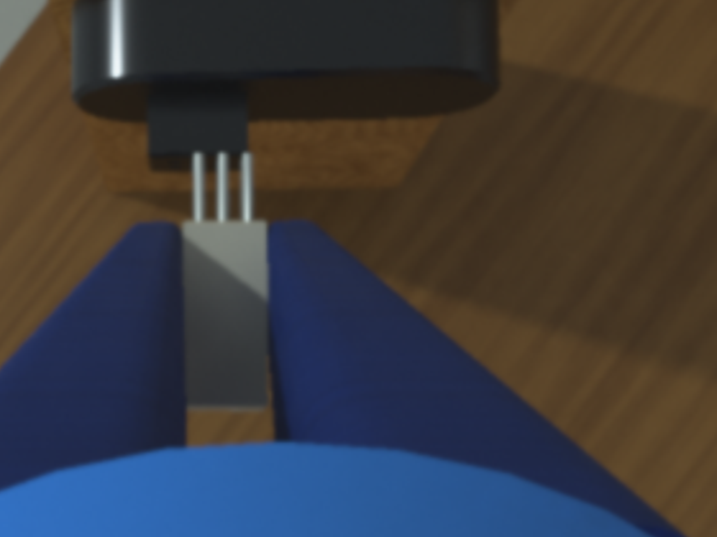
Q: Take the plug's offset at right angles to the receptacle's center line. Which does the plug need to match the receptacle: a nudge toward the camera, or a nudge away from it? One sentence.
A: It needs a nudge away from the camera.

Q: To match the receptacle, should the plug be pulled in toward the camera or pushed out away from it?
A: Pushed out

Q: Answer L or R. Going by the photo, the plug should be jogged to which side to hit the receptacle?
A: L

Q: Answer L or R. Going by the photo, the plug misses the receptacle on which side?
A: R

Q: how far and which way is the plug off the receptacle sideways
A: 2.8 mm right
